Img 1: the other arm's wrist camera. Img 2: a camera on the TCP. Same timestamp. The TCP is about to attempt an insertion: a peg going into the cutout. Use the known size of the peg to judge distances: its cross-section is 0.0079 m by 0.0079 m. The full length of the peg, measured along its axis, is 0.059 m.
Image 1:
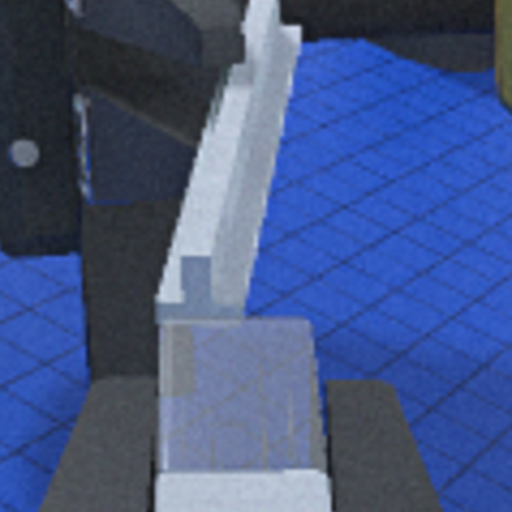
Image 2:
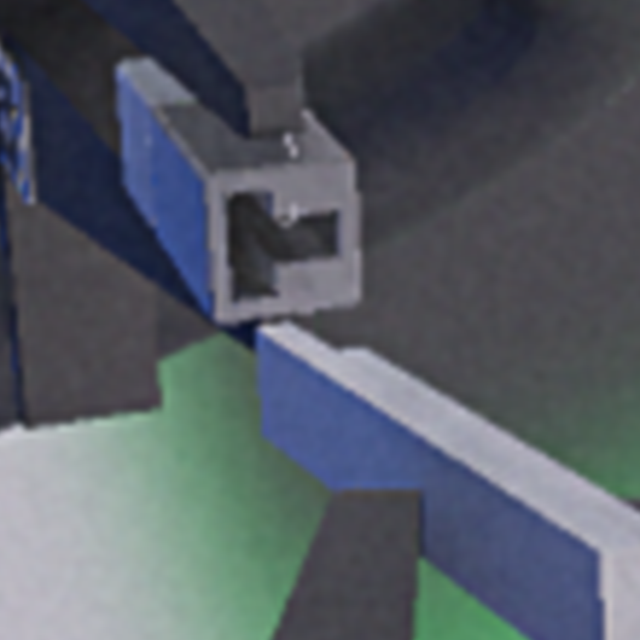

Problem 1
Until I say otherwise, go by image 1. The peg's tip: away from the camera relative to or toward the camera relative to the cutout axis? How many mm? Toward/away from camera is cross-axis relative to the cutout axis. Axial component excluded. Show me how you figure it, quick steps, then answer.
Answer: Image 1: tip at (196, 291), cutout at (235, 379)
Image 2: tip at (311, 374), cutout at (283, 241)
Let g be the gap along the axis, d the offset away from image 1's camera, and s the offset to the right in image 1
s ≈ -3.3 mm
In image 1 it looks 8.4 mm out along the axis: 0.55 g - 0.83 d - 0.02 s = 8.4
In image 2 it looks -4.3 mm across the axis (right is positive): -0.83 d + 0.55 s = -4.3
Solving: g = 19.7 mm, d = 3.0 mm
So: Away, 3.0 mm

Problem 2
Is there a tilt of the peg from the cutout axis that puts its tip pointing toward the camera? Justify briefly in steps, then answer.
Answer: Tip at (196, 291)
50 mm back along its center line: (258, 48)
If it were straight, that would be at (195, 74)
The difference has a component of 27.0 px toward the camera
At about 7.71 px/mm, that's 27.0 / 7.71 = 3.5 mm
Its tail end leans asin(3.5 / 50) = 4° that way, so its tip points away from the camera
So: No

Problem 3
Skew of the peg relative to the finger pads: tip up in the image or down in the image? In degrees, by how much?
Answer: Down, 23°

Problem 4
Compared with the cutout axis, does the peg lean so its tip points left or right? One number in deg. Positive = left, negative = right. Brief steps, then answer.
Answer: Tip at (196, 291)
50 mm back along its center line: (258, 48)
If it were straight, that would be at (195, 74)
The difference has a component of 63.8 px right
At about 8.5 px/mm, that's 63.8 / 8.5 = 7.5 mm
Its tail end leans asin(7.5 / 50) = 9° that way, so its tip points left
So: 9

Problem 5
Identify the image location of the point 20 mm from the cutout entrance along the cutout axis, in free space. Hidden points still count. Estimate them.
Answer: (230, 261)

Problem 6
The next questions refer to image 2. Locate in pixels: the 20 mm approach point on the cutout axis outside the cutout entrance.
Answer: (351, 328)

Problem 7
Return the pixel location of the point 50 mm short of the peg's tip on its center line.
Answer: (600, 564)

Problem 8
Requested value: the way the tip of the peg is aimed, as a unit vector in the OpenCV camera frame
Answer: [-0.37, -0.10, 0.93]

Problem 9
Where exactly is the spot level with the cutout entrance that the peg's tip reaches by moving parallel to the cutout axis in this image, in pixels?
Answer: (248, 284)

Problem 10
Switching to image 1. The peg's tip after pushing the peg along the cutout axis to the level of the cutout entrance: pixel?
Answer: (197, 410)

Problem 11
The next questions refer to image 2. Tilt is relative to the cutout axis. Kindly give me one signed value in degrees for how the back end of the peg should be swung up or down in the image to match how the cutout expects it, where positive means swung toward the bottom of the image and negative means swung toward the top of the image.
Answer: +9°
